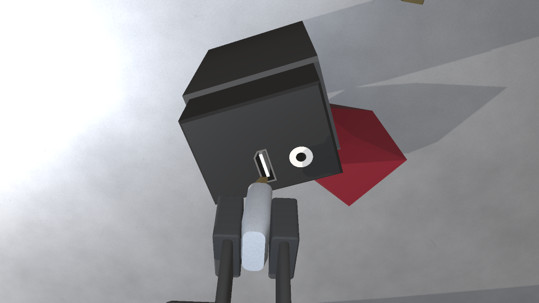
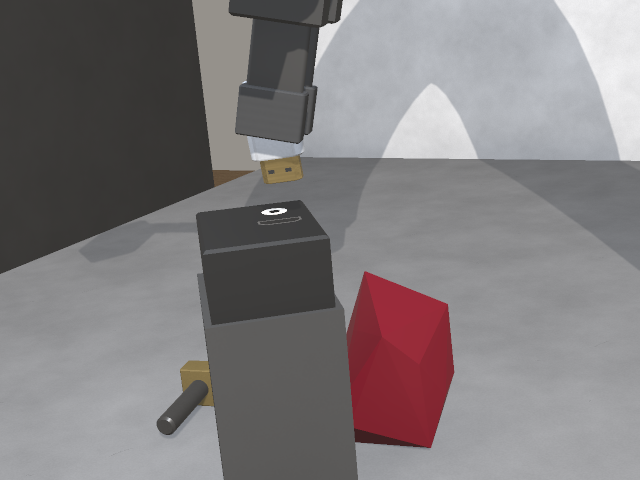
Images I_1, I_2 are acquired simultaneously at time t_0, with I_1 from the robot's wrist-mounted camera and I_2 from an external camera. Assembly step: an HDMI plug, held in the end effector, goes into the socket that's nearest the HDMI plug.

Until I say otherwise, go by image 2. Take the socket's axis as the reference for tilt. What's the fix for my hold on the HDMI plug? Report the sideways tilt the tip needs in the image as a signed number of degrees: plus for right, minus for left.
-5.4°

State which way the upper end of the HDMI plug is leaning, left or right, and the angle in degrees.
Left, 5.4 degrees

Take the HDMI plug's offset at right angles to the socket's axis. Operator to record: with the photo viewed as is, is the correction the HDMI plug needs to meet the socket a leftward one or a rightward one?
Leftward

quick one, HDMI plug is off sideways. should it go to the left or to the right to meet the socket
to the left

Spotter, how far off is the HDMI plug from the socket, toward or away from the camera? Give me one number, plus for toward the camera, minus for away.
+1.7 mm

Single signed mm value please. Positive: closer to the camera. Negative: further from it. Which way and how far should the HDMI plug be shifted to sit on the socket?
-1.7

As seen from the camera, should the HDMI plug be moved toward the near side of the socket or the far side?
far
